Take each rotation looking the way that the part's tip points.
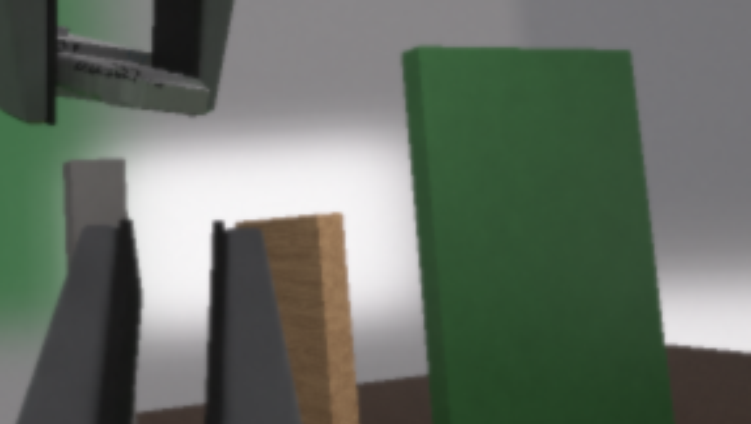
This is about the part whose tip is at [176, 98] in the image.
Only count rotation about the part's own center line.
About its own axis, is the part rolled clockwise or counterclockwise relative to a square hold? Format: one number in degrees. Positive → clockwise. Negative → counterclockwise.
-9

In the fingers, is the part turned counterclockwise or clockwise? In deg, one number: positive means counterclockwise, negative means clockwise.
9

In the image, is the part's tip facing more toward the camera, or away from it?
Toward
